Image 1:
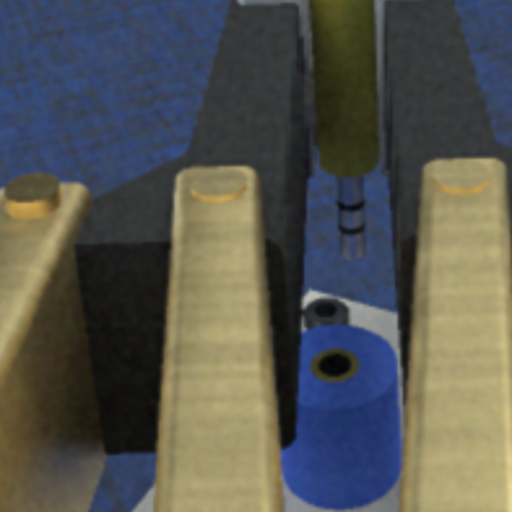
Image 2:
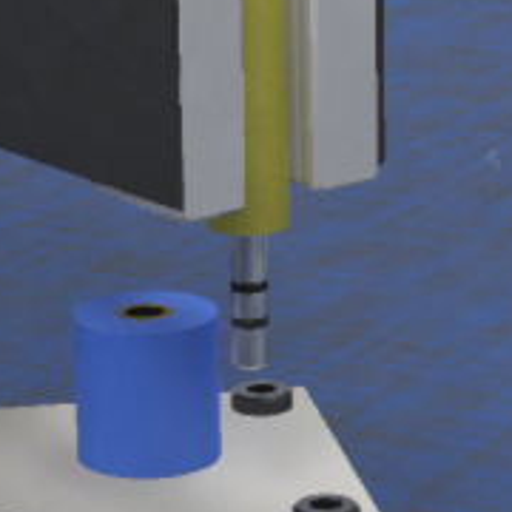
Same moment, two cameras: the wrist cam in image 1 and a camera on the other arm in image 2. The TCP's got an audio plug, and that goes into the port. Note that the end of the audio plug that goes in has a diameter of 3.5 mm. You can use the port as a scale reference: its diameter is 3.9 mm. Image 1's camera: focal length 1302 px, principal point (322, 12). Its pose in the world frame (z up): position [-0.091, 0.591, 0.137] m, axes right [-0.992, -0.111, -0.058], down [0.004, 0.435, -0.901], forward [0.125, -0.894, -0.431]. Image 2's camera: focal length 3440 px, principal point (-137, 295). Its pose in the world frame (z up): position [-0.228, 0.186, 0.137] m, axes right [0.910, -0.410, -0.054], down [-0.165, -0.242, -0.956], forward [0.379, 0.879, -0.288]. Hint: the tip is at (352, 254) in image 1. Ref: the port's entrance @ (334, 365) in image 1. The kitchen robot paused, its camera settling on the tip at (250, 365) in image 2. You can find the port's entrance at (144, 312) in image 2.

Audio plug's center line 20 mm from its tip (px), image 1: (347, 119)
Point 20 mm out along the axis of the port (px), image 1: (324, 221)
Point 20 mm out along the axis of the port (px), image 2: (138, 116)
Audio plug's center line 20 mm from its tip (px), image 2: (246, 161)
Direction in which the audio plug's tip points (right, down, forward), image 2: [0.06, 0.95, 0.31]
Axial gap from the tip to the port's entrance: 0 mm
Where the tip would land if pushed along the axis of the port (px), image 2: (250, 367)
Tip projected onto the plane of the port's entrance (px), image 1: (353, 255)

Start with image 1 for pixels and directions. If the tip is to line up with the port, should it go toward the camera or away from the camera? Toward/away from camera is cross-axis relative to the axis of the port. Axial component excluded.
Toward

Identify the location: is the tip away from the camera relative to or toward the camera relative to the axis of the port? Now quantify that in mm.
21 mm away

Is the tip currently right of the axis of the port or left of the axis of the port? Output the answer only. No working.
Right

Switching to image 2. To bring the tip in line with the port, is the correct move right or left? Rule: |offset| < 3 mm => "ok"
Left

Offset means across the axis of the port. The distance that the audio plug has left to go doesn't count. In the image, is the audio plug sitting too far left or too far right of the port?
Right
